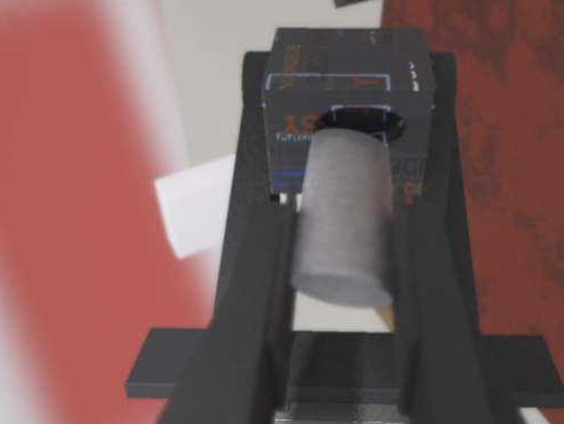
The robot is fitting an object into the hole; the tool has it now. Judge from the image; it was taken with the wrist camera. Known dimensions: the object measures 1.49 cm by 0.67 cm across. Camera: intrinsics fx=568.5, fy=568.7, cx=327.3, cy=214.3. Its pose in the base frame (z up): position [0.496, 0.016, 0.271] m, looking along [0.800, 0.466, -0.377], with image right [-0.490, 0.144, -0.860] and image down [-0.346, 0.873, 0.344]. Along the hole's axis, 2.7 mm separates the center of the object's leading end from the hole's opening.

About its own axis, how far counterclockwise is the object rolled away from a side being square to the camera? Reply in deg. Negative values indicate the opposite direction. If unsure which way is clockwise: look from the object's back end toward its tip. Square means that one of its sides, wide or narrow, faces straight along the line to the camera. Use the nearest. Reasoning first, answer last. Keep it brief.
Across its tip, its midline runs from (316, 136) to (384, 152)
Square to the camera, that would run from (316, 142) to (386, 146)
So it's rolled about 11° clockwise
Final answer: -11
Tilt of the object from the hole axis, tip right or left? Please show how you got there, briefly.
Tip at (351, 144)
30 mm back along its center line: (344, 244)
If it were straight, that would be at (350, 255)
The difference has a component of 5.7 px left
At about 6.87 px/mm, that's 5.7 / 6.87 = 0.8 mm
Its back end leans asin(0.8 / 30) = 2° that way, so its tip points right
Final answer: Right
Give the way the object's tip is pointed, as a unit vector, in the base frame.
[0.82, -0.12, -0.56]
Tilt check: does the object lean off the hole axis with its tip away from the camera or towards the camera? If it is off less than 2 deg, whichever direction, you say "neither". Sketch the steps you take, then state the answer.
If it were straight, the object would be seen about 33° from end-on
It's seen about 28° from end-on
Its back end leans 33 - 28 = 5° towards the camera, so its tip points away from the camera
Final answer: Away
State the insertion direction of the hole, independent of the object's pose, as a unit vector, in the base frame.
[0.82, -0.19, -0.54]
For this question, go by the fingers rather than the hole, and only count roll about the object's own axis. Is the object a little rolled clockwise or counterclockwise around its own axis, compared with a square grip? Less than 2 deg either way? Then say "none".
Clockwise
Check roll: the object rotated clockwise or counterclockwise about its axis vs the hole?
Clockwise
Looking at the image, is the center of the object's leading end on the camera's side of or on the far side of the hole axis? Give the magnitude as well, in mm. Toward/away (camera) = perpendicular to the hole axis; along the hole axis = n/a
Far side, 1.7 mm
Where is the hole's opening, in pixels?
(360, 129)
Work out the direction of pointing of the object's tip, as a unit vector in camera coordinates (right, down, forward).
[0.06, -0.58, 0.81]
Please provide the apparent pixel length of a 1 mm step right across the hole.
5.3
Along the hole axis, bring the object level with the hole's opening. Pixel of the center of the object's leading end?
(351, 137)
